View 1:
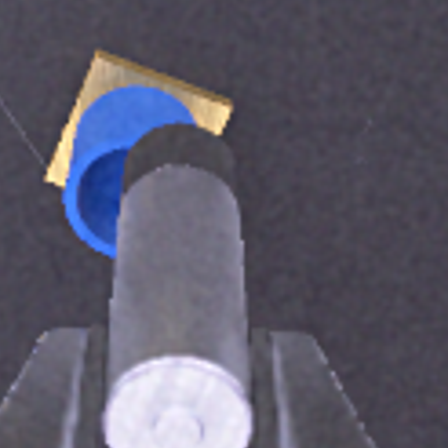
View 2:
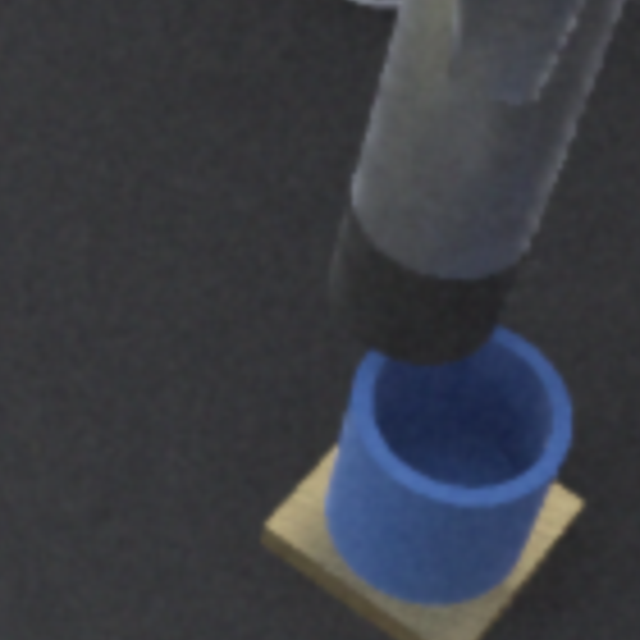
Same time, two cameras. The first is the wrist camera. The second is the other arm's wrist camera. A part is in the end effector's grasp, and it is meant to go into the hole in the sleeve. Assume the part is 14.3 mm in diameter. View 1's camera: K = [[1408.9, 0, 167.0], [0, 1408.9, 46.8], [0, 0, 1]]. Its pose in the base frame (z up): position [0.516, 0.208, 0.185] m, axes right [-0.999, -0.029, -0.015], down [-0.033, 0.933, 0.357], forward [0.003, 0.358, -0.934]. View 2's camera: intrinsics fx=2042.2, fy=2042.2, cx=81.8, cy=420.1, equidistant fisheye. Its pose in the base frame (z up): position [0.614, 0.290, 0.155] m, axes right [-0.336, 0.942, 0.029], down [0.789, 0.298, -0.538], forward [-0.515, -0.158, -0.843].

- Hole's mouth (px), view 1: (133, 199)
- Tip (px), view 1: (179, 172)
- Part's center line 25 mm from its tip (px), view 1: (178, 279)
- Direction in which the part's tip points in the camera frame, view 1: [0.01, -0.39, 0.92]
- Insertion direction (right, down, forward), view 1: [0.01, -0.36, 0.93]
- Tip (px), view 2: (414, 294)
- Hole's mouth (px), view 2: (463, 408)
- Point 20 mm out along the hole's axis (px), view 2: (513, 257)
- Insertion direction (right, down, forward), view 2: [-0.03, 0.54, 0.84]
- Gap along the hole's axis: 4.6 mm
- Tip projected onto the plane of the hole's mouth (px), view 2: (405, 327)
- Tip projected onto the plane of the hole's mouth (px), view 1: (180, 156)

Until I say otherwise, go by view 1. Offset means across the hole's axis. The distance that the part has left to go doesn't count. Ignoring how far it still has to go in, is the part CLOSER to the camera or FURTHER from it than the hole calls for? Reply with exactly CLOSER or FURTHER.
CLOSER

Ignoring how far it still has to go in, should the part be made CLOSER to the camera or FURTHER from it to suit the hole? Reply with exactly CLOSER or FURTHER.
FURTHER

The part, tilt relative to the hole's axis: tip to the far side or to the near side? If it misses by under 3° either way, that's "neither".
neither

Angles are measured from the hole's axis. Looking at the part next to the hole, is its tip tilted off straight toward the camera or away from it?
Its tip is tilted off toward the camera.

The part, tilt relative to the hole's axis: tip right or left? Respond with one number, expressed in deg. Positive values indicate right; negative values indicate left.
0

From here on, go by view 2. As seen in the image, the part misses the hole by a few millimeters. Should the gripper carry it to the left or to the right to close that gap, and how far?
To the right, 6.4 mm

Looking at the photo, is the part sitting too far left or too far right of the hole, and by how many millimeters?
Too far left, 6.4 mm
